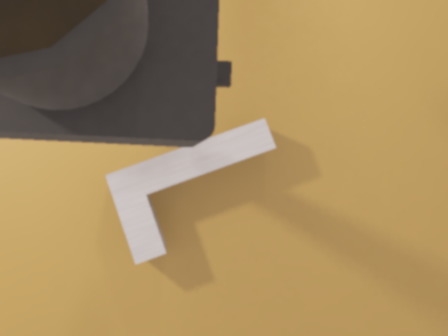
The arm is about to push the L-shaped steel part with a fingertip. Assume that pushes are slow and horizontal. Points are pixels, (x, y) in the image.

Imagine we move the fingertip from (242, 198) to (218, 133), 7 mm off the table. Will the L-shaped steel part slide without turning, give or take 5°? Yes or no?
No
